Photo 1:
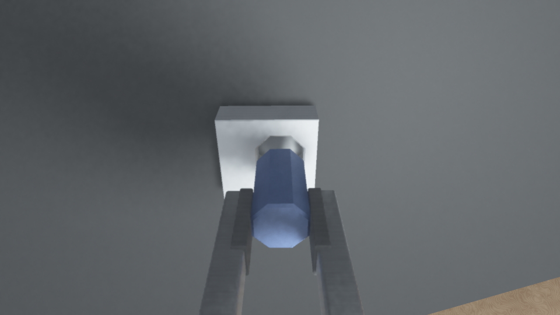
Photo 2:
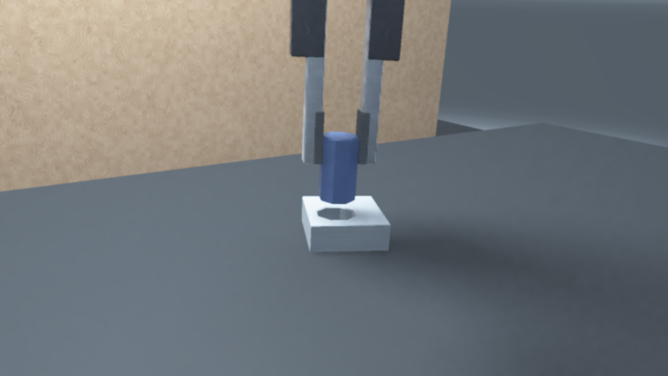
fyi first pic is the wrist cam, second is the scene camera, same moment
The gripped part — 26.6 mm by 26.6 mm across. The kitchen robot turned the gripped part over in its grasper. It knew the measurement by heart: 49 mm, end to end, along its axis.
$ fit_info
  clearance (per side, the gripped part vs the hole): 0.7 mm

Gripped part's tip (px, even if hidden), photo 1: (280, 167)
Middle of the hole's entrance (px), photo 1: (280, 157)
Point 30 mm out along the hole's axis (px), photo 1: (280, 187)
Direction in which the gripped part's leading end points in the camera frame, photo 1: [0.00, -0.52, 0.85]
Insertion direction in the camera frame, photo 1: [0.00, -0.52, 0.85]
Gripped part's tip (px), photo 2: (336, 198)
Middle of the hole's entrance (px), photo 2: (335, 212)
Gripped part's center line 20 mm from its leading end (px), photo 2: (338, 173)
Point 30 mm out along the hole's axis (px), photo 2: (337, 175)
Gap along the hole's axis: 11.4 mm
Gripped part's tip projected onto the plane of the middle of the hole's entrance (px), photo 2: (335, 212)
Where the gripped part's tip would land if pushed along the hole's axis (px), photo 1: (280, 157)
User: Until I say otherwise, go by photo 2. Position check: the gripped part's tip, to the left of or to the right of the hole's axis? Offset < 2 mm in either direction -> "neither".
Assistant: neither
